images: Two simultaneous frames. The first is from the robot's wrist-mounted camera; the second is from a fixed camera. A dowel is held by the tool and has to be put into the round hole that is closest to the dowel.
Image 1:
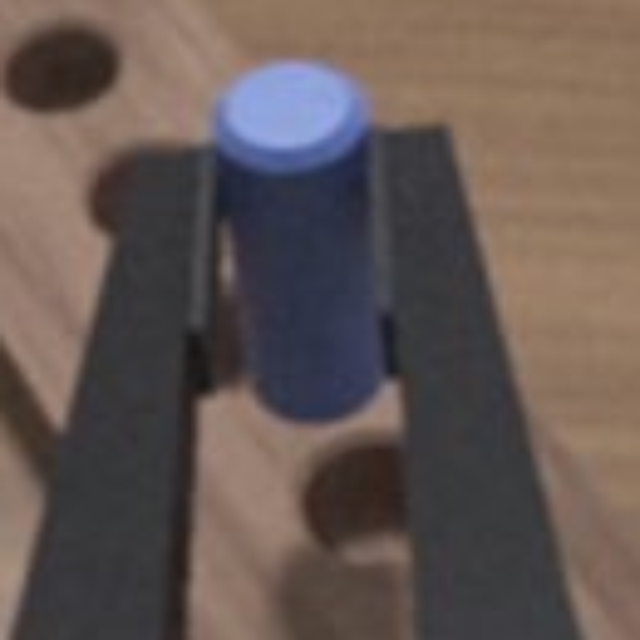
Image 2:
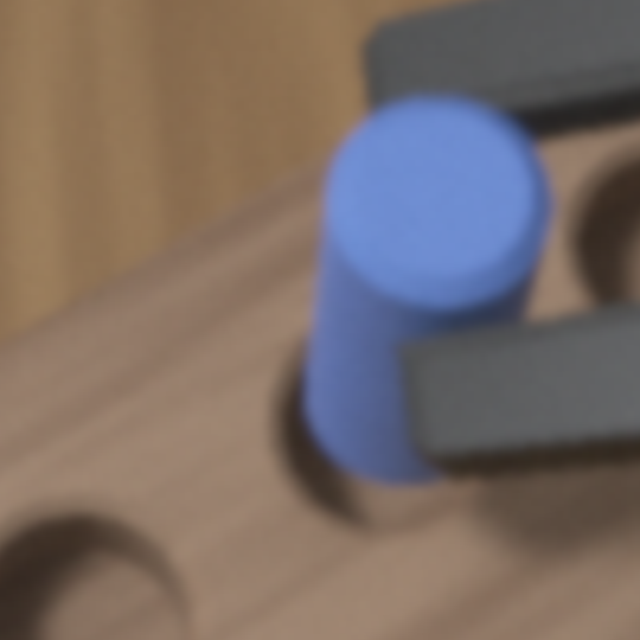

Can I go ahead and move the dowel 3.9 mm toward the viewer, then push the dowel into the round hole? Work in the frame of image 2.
Not yet. That move goes the wrong way. Tilt the dowel's back end 2.6° to the right, pivoting on its leading end. Shift the dowel 3.9 mm away from the viewer. Then guide it straight in.
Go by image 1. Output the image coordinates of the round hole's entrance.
[373, 495]
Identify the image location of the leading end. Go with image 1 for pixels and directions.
[317, 382]
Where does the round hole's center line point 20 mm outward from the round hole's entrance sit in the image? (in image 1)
[356, 372]
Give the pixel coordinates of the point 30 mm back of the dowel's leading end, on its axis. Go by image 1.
[292, 152]
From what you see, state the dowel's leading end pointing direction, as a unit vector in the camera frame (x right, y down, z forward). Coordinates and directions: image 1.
[0.08, 0.70, 0.71]
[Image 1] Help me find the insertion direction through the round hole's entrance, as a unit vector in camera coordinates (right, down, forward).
[0.11, 0.68, 0.73]
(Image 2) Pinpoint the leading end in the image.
[404, 399]
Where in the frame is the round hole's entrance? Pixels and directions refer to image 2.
[389, 423]
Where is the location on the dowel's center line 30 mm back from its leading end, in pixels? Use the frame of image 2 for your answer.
[435, 227]
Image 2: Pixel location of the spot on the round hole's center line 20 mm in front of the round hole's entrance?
[419, 331]
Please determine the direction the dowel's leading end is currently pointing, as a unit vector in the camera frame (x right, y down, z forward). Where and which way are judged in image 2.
[-0.09, 0.37, 0.92]
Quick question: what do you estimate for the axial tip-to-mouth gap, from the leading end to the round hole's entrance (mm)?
17.6 mm
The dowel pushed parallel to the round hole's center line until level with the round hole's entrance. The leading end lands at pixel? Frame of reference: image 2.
[379, 477]
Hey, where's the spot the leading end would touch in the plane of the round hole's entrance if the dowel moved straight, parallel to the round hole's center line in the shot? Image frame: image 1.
[335, 489]
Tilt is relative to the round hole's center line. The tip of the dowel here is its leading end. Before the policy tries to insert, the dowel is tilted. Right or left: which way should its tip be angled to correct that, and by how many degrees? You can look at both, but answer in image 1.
Right, 1.9 degrees
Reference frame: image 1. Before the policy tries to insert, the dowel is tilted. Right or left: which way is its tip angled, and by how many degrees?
Left, 1.9 degrees
